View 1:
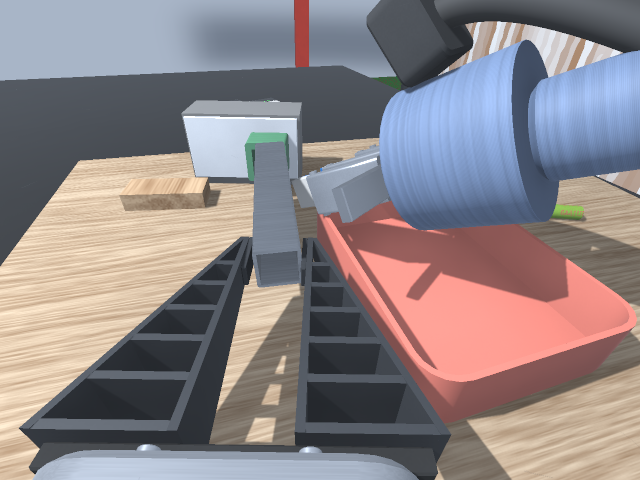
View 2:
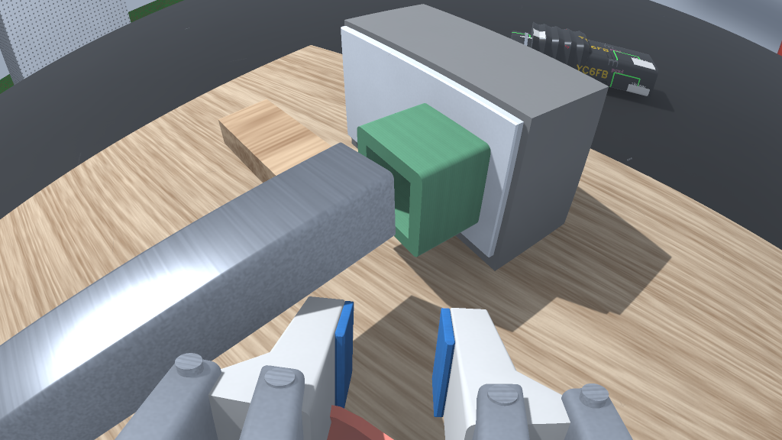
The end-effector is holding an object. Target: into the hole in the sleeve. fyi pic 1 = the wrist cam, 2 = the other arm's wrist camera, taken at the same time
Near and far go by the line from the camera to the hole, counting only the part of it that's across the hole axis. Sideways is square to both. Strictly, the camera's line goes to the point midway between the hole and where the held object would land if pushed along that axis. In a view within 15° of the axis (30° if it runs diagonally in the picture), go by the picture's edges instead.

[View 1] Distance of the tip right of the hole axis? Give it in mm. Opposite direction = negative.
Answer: 1.5
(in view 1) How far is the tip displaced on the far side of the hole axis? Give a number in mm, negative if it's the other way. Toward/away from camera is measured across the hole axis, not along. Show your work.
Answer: View 1: tip at [271, 156], hole at [266, 162]
View 2: tip at [366, 189], hole at [387, 192]
Let g be the gap along the axis, d the offset away from view 1's camera, and s the offset to the right in view 1
s ≈ 1.5 mm
In view 1 it looks -5.6 mm out along the axis: 0.42 g + 0.91 d - 0.01 s = -5.6
In view 2 it looks 4.3 mm out along the axis: 0.9 g + 0.39 d - 0.17 s = 4.3
Solving: g = 9.7 mm, d = -10.6 mm
So: -10.6
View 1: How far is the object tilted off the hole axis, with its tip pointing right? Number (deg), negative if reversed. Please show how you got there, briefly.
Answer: Tip at [271, 156]
50 mm back along its center line: [273, 188]
If it were straight, that would be at [260, 188]
The difference has a component of 11.8 px right
At about 1.72 px/mm, that's 11.8 / 1.72 = 6.9 mm
Its rear end leans asin(6.9 / 50) = 8° that way, so its tip points left
So: -8
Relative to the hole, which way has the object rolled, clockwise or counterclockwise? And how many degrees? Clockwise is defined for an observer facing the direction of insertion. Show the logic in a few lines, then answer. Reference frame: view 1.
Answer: Across its tip, its midline runs from [256, 157] to [285, 155]
Matched to the hole, that would run from [256, 156] to [285, 155]
So it's rolled about 2° counterclockwise
So: 2° counterclockwise
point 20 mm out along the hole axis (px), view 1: [262, 174]
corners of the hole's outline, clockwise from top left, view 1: [251, 149], [279, 149], [281, 175], [254, 175]
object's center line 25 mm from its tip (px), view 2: [284, 239]
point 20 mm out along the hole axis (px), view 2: [324, 221]
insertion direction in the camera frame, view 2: [0.82, -0.40, 0.41]
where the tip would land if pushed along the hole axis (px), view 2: [398, 175]
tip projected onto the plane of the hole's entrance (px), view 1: [272, 150]
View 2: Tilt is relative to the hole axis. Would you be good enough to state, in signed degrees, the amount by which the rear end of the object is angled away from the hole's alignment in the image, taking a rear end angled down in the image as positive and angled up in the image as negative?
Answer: +6°
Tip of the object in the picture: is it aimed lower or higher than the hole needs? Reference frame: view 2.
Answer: higher
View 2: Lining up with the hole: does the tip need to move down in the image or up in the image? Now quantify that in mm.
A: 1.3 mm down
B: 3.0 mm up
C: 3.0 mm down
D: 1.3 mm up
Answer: C
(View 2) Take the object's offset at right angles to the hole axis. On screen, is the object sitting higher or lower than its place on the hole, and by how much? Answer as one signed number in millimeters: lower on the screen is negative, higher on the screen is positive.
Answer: +3.0 mm
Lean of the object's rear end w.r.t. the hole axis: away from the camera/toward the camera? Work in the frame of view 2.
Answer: toward
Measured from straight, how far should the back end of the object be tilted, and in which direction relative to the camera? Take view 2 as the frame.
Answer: 6°, away from the camera
